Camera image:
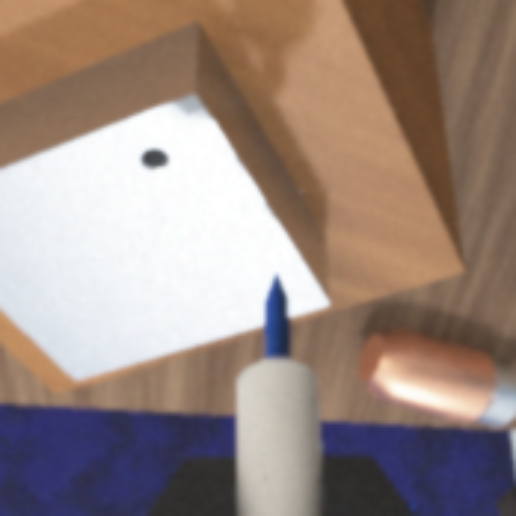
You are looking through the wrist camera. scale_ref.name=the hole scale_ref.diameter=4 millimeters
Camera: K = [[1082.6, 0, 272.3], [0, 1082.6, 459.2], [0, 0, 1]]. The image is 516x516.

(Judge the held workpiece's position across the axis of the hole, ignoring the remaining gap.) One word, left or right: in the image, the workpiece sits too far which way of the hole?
right

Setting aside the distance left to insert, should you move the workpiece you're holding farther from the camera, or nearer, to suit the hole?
Nearer

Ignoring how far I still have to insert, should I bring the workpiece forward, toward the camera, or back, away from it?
I should bring it forward.
